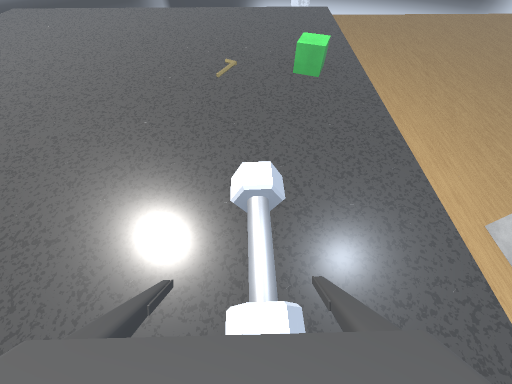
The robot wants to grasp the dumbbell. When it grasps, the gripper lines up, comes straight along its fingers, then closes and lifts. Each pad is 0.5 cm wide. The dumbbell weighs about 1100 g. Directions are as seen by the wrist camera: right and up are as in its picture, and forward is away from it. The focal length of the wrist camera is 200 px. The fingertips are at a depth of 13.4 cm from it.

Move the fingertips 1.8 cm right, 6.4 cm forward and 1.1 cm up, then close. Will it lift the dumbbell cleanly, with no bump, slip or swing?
Yes
